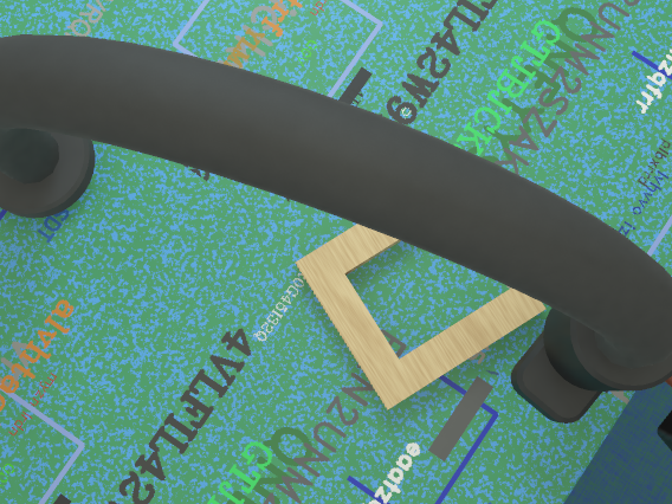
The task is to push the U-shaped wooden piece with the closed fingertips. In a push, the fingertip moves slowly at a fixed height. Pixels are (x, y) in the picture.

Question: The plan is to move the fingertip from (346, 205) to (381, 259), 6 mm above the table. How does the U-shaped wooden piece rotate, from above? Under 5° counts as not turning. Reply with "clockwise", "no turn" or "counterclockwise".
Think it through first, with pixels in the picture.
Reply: In the picture, it goes mostly down.
The center of mass is at (405, 295).
The push's line passes through the center of mass.
Pushing down, through the center of mass, slides it with almost no turn.
Answer: no turn
